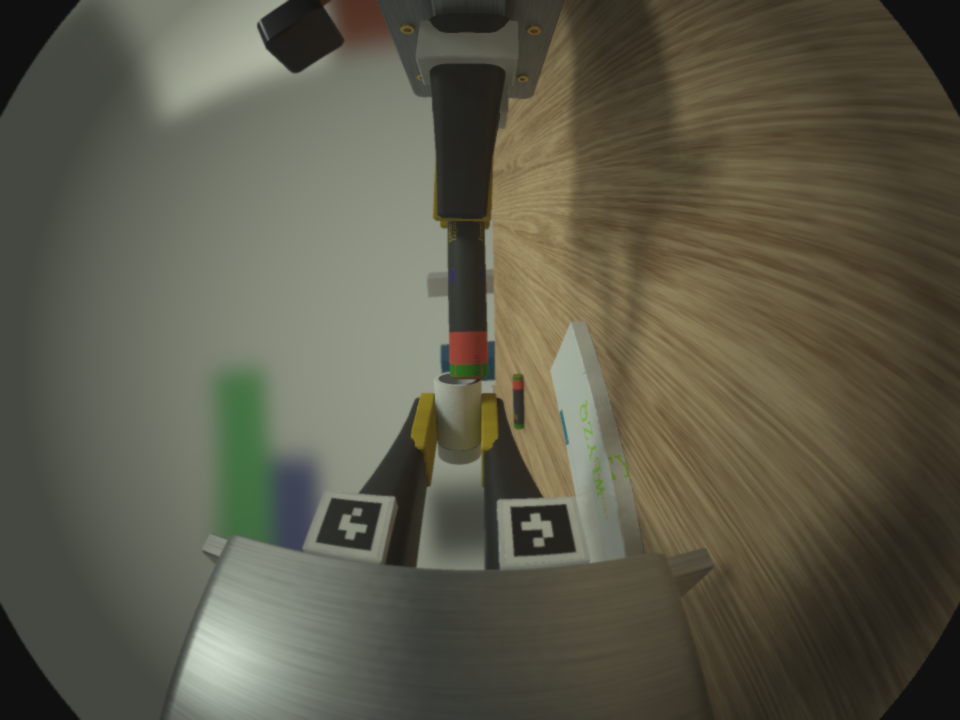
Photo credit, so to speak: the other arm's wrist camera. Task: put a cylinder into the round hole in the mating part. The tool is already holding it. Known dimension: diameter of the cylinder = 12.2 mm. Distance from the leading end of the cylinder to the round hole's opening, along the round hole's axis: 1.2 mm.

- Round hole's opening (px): (457, 378)
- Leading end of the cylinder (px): (469, 377)
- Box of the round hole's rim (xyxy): [438, 372, 477, 384]
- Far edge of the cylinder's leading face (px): (469, 375)
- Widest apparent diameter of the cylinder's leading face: 33 px
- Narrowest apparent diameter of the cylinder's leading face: 4 px
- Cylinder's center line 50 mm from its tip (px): (465, 224)
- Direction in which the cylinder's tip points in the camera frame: [0.02, 1.00, 0.06]
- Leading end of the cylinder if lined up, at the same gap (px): (457, 374)
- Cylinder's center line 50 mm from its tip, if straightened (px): (468, 216)
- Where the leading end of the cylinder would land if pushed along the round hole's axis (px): (469, 381)

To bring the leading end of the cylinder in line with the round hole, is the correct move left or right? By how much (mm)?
Left, 3.7 mm

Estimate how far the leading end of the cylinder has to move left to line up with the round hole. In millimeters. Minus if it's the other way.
3.7

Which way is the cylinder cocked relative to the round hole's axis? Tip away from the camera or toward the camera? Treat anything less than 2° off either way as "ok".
Toward

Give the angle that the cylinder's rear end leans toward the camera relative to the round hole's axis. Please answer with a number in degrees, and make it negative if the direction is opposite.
-11

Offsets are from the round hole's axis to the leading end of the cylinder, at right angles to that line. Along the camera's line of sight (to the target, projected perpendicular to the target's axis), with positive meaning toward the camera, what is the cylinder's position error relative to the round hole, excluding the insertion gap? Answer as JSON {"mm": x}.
{"mm": 3.3}

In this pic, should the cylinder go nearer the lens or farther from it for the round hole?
Farther
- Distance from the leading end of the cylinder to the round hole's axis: 5.0 mm
